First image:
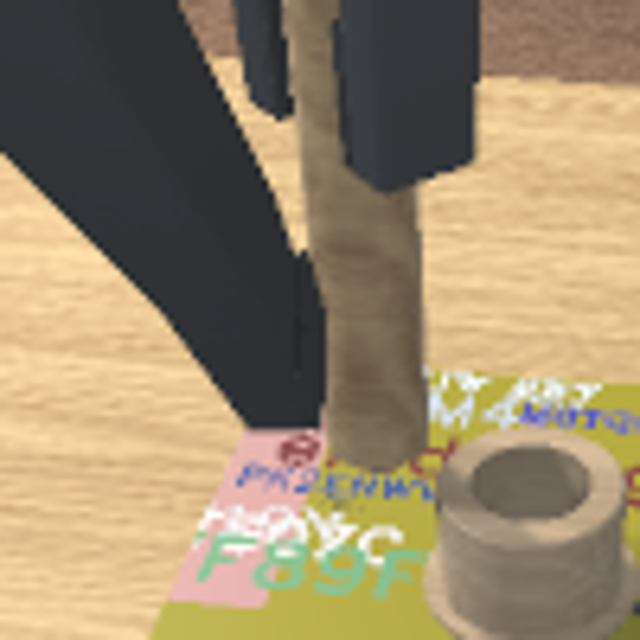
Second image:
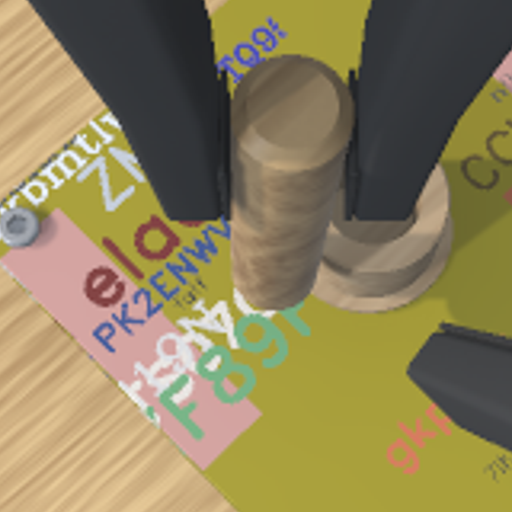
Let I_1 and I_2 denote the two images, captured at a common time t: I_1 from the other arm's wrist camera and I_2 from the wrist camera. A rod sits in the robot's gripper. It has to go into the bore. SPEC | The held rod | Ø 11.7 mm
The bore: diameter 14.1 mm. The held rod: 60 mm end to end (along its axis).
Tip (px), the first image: [379, 448]
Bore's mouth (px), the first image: [531, 482]
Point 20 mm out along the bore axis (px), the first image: [530, 335]
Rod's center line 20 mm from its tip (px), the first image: [369, 304]
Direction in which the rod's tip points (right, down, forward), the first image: [0.00, 0.74, 0.67]
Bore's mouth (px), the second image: [373, 197]
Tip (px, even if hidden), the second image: [274, 271]
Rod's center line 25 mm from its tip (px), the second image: [280, 217]
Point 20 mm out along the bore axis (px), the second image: [383, 144]
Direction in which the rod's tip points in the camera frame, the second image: [-0.04, 0.25, 0.97]
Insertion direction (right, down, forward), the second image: [0.00, 0.26, 0.97]
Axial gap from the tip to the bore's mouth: 2 mm
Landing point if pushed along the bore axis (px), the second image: [274, 275]
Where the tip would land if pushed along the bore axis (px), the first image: [380, 460]
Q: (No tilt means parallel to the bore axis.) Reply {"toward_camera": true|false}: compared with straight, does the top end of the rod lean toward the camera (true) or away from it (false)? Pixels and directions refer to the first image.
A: {"toward_camera": true}
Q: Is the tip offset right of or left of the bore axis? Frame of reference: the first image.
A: Left
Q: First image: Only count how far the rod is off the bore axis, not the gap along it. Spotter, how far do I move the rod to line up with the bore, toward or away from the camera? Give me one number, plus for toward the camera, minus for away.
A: +5 mm
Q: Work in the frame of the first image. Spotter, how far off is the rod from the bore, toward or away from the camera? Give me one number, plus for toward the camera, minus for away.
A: -5 mm
